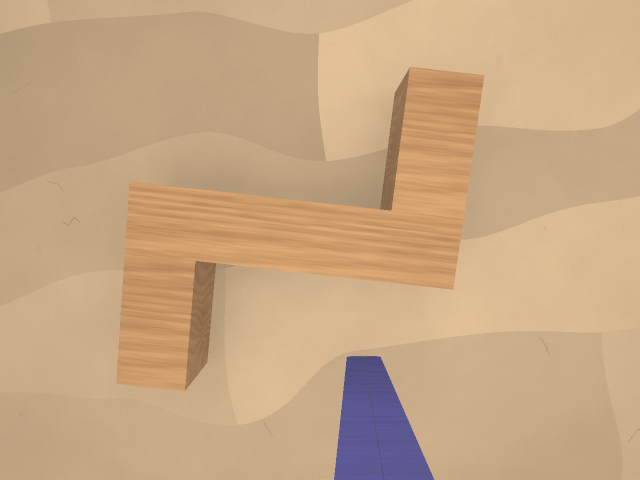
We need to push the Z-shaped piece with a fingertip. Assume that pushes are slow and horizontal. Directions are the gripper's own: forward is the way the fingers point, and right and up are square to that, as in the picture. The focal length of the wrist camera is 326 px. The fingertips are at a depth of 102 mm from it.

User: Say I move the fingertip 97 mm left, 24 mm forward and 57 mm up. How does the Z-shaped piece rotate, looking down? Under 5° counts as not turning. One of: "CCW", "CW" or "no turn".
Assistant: CW

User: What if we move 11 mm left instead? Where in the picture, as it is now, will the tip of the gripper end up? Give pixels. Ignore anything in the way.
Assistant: [327, 362]

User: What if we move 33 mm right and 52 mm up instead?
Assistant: [511, 208]
